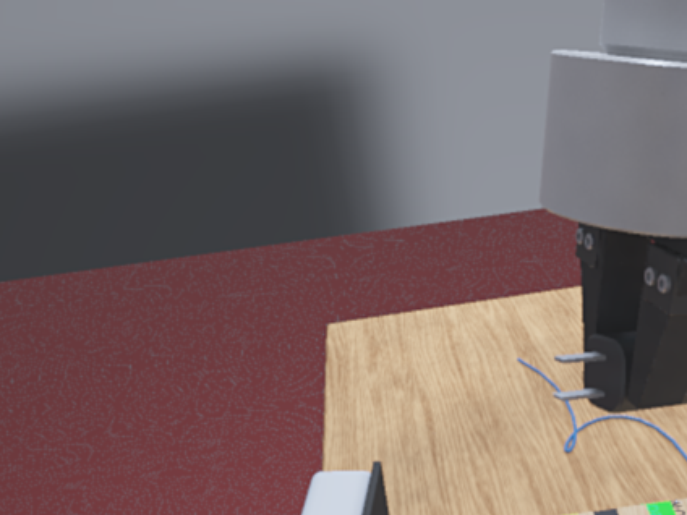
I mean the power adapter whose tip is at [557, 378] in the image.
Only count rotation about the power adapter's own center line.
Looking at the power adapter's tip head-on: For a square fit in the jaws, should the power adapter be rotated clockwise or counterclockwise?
Clockwise
